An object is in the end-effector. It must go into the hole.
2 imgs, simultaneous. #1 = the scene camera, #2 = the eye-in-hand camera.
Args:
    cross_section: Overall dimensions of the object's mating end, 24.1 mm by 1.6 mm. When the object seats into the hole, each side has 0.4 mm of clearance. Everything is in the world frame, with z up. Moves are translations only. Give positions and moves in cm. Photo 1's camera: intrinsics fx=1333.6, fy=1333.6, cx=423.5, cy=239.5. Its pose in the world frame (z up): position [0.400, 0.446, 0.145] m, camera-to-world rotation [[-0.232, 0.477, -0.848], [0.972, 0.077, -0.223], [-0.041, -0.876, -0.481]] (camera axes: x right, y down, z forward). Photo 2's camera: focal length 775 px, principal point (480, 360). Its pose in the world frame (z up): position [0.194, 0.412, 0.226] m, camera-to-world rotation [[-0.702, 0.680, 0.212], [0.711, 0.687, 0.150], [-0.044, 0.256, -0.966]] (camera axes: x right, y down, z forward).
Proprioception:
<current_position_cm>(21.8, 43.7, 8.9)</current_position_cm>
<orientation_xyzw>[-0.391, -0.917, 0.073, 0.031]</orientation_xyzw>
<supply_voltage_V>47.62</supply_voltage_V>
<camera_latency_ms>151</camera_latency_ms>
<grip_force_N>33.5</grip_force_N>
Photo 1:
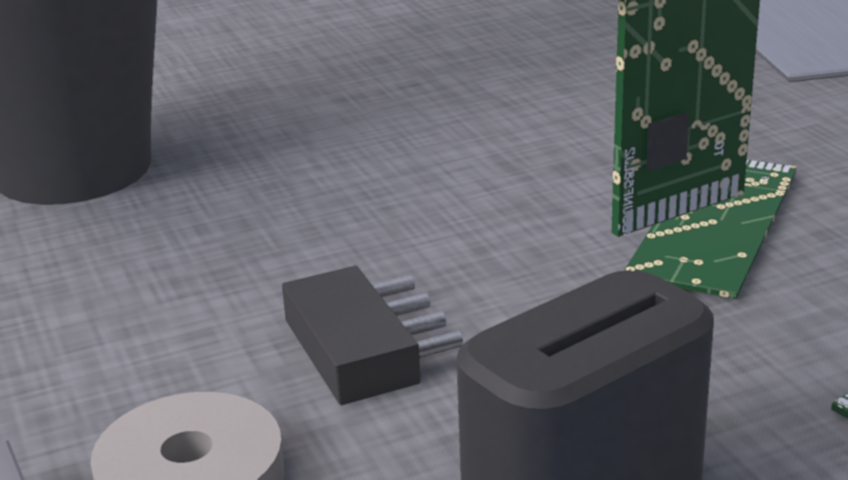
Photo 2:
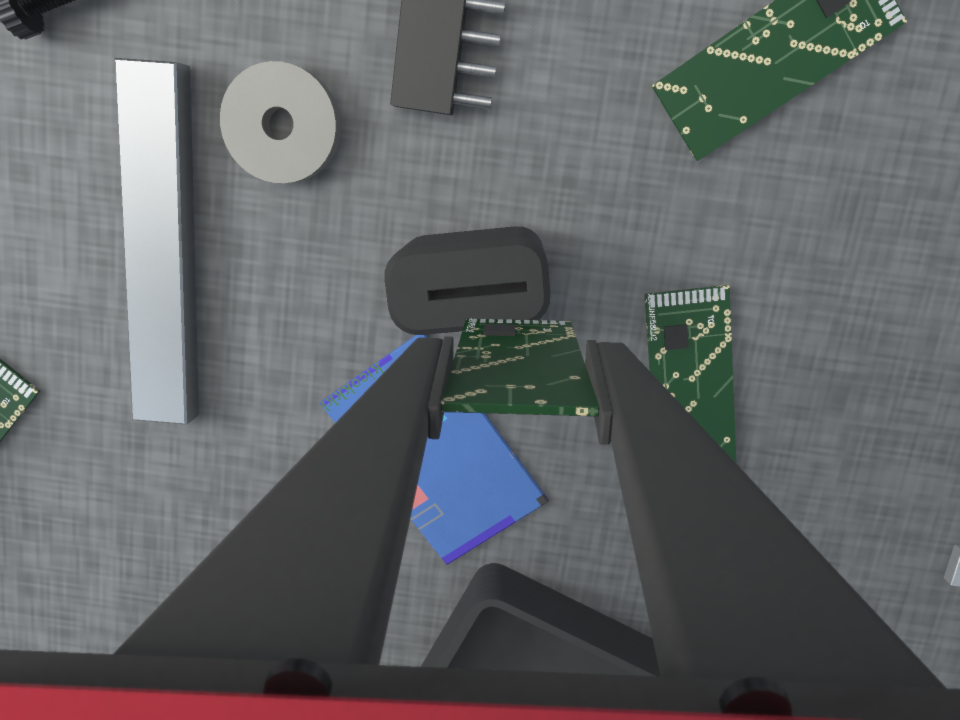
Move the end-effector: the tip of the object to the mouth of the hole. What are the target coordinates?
(22.2, 42.7, 7.1)

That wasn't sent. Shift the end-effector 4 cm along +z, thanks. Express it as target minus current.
(0.0, 0.0, 4.0)
